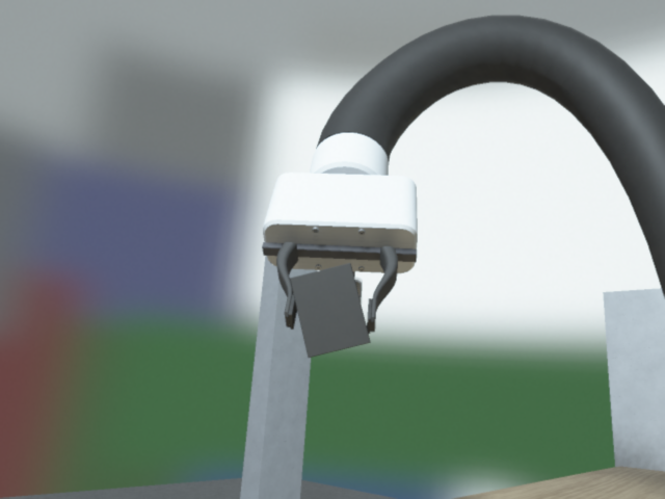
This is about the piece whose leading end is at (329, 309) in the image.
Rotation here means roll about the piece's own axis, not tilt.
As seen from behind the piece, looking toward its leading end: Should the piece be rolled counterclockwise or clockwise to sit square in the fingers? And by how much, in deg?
17° counterclockwise

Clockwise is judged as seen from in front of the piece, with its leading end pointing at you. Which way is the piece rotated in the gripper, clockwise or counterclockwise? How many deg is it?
17° counterclockwise
